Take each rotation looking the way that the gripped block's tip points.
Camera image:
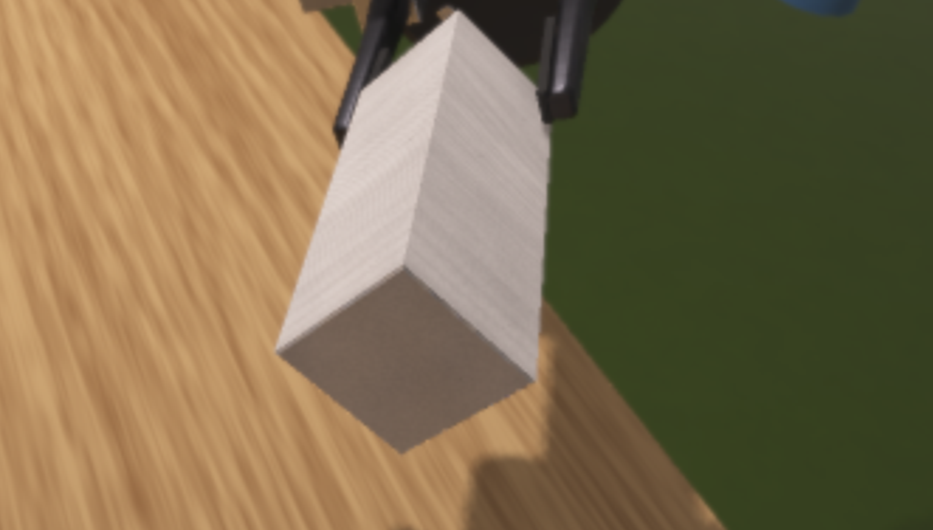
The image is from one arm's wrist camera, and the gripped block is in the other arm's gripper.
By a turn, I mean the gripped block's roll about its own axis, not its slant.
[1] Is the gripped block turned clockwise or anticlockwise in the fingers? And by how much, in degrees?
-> 29° clockwise
